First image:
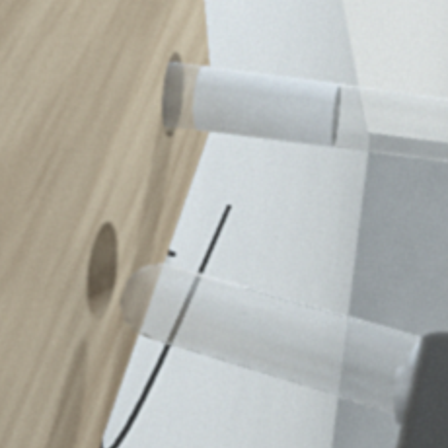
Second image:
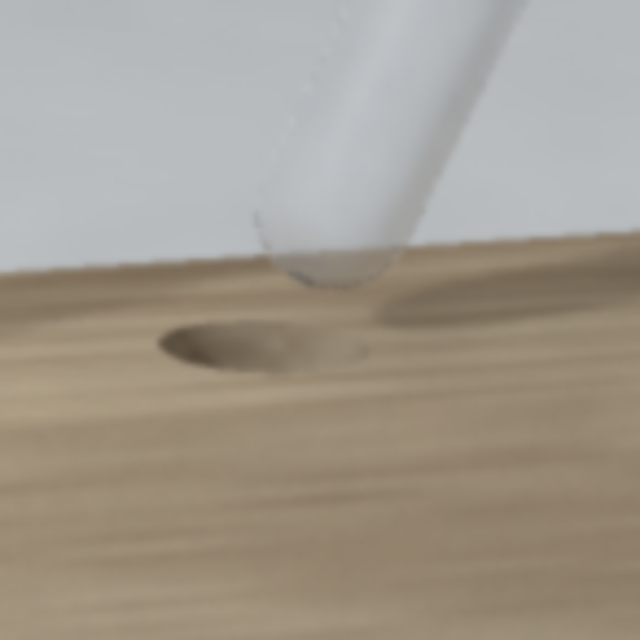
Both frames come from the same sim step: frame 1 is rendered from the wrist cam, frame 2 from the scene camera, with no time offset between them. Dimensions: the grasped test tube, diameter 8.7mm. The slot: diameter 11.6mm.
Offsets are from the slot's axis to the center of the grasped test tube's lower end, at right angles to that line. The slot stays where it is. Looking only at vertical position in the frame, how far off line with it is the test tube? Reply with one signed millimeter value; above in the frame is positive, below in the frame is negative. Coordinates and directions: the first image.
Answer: -2 mm

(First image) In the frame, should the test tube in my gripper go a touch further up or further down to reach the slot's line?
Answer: up

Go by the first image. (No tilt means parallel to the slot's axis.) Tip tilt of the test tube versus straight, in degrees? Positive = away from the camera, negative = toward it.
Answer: +21°

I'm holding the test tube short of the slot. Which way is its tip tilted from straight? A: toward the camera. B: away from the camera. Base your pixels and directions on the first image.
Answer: B

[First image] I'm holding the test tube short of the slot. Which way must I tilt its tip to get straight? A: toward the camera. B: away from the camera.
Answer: A

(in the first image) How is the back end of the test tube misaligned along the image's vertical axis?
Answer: Tilted down

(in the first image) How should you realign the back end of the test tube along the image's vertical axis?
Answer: Tilt it up

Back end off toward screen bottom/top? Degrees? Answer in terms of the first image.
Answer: Toward screen bottom, 9°

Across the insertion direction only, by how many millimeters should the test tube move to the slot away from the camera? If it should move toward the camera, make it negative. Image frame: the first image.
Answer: +1 mm

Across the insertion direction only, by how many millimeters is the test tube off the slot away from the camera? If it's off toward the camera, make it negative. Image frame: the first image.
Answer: -1 mm

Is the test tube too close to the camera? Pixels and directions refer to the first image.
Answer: Yes.
